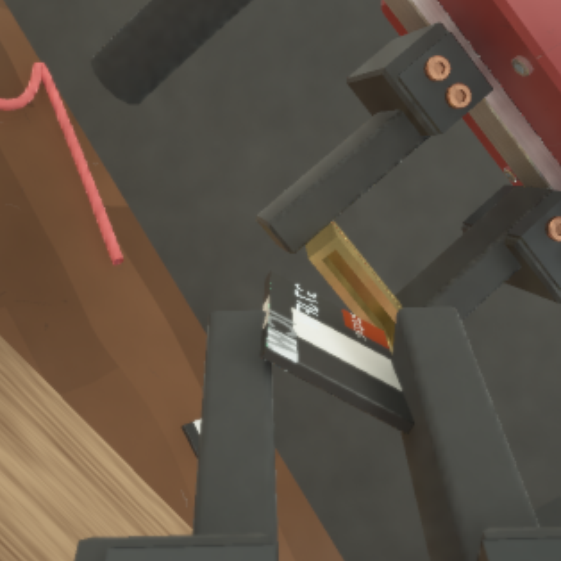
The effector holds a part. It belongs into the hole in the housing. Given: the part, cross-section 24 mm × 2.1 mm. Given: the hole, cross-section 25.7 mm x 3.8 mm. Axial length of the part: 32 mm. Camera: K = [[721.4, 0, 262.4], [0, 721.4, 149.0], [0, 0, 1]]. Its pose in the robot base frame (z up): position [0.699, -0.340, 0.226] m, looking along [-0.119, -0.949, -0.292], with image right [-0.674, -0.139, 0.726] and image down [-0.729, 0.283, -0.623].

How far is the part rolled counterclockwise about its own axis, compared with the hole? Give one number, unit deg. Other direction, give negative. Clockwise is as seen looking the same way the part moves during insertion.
23
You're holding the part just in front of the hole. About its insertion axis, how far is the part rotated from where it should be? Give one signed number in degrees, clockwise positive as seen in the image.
-23°
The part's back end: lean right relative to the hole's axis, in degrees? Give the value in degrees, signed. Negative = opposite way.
-2
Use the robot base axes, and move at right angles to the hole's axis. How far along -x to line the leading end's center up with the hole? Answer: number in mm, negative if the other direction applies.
13
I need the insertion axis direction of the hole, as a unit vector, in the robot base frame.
[0.00, -0.98, -0.20]
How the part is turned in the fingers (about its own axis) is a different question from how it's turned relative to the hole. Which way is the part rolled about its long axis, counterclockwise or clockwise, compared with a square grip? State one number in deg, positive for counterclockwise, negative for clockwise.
-30
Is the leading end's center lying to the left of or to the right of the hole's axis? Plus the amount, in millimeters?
Left, 8 mm
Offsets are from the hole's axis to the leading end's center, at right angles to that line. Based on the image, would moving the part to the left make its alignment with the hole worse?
Yes
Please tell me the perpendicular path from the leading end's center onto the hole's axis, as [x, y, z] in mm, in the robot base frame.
[-13.0, -0.7, 3.1]
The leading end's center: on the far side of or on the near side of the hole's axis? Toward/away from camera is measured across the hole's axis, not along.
Near side
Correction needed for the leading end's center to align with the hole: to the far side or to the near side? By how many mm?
Far side, 11 mm
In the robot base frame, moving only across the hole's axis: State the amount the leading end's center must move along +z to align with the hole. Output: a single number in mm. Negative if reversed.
3
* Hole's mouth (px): (364, 299)
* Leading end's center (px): (324, 305)
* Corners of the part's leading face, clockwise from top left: (270, 269), (383, 330), (377, 339), (265, 279)
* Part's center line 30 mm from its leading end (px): (336, 384)
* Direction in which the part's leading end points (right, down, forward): [0.02, -0.17, 0.99]
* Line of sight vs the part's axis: 22°
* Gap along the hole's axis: 23 mm
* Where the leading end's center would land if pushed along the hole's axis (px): (314, 266)
